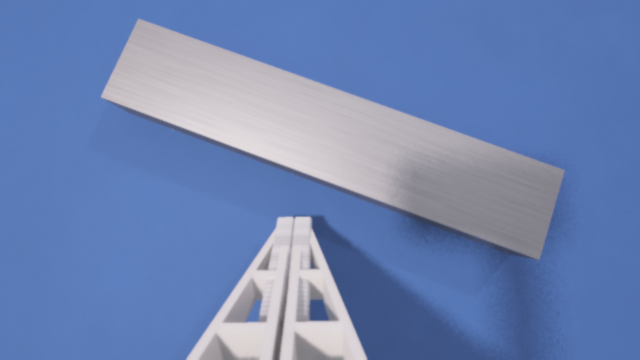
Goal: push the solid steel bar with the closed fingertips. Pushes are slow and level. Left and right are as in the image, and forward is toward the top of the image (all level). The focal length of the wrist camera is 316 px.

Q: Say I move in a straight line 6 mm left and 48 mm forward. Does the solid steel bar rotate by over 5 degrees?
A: Yes

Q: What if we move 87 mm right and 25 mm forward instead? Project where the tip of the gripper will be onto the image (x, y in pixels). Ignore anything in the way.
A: (521, 157)

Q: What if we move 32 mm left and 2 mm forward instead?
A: (209, 219)

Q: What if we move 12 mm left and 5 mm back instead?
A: (263, 237)

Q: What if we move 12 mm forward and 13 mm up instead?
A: (292, 190)
